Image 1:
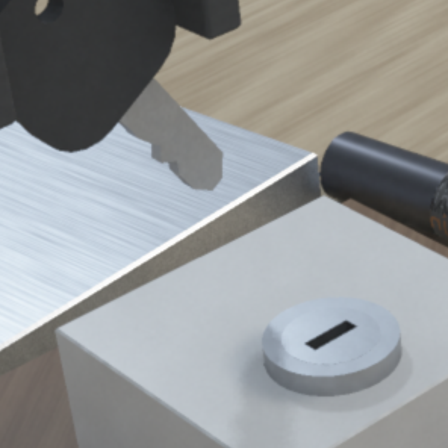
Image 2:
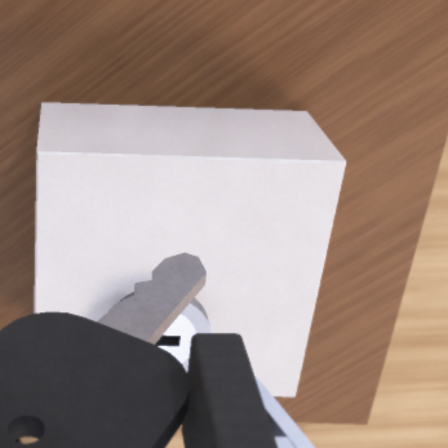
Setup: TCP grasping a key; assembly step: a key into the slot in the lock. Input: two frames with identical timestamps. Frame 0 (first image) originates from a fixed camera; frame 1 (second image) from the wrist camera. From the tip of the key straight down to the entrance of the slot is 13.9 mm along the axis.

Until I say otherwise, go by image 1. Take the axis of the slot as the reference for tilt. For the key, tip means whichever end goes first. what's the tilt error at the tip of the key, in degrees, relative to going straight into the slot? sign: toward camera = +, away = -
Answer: -22.5°
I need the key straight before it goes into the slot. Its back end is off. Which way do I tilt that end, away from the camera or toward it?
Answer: Away from the camera.
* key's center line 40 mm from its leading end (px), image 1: (49, 11)
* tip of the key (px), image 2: (191, 260)
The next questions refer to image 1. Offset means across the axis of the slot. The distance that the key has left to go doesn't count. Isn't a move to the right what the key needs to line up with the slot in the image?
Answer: Yes
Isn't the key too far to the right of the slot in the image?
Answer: No
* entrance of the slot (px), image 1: (330, 335)
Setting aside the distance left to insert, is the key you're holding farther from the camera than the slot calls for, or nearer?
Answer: Farther
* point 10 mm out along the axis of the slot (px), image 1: (324, 272)
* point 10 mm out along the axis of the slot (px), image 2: (165, 377)
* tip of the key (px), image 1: (212, 181)
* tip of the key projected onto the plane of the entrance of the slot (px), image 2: (179, 216)
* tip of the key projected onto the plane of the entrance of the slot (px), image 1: (223, 265)
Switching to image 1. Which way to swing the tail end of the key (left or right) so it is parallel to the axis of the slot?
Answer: right
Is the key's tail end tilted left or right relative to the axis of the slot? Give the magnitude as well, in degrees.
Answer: left, 24.1°
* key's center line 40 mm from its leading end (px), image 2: (35, 430)
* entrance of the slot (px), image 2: (158, 340)
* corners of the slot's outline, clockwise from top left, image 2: (138, 334), (180, 335), (179, 346), (137, 345)
